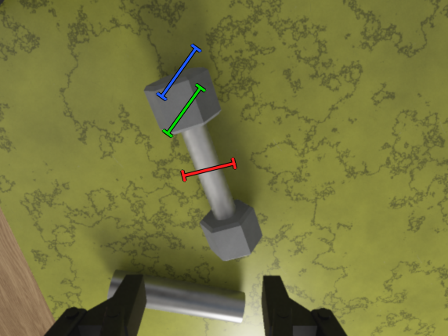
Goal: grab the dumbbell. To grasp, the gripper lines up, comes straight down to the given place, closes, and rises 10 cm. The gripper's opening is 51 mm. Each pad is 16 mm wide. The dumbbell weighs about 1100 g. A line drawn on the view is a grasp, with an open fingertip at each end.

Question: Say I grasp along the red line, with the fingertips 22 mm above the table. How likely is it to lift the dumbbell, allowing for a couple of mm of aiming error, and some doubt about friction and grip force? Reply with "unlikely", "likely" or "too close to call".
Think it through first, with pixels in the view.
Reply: Open fingertips: (183, 175) and (233, 163)
Way in: clear.
The fingers overlap it by 15 mm from their tips.
Width at the pads: 24 mm
Once gripped, the pads press on it head-on.
Weight: about 1100 g
Center of mass: (209, 170), 1 mm horizontally from the middle of where it's gripped
The pads can hold that.
Answer: likely
